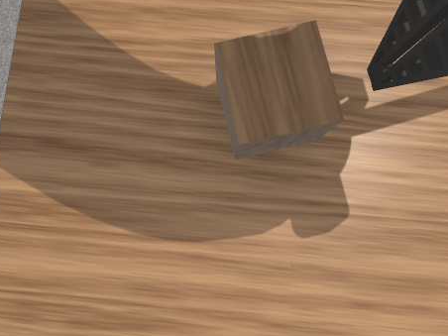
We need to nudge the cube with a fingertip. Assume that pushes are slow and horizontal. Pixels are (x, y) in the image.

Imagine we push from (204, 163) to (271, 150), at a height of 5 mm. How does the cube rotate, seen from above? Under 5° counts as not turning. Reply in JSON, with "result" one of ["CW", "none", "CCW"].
{"result": "CCW"}

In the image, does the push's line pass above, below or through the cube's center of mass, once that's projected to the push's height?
Below it

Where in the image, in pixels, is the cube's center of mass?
(271, 97)

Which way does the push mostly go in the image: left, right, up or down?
right
